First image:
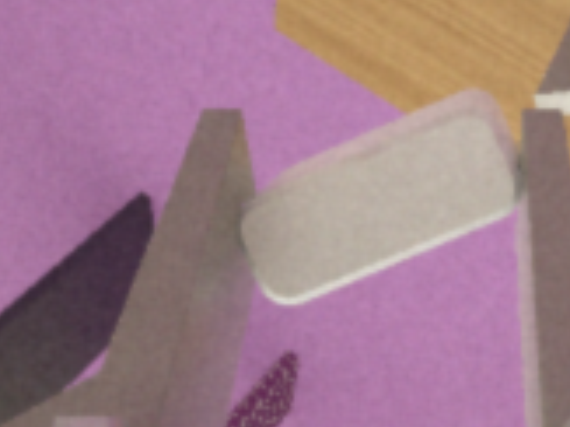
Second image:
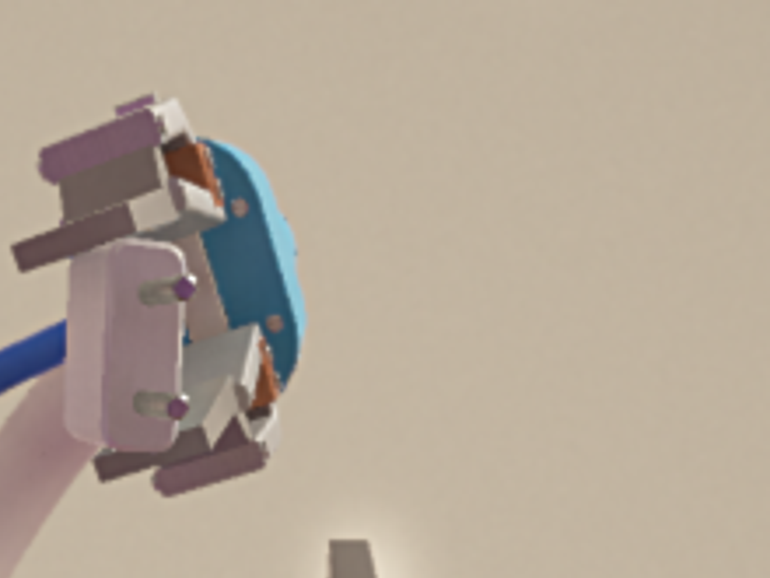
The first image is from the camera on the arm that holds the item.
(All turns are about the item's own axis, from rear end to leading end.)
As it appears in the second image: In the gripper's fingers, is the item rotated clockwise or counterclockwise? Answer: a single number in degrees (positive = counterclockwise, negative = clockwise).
-24
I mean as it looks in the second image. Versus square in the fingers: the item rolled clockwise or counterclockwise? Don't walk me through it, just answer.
Clockwise
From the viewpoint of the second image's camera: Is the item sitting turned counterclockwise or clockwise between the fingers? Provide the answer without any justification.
Clockwise
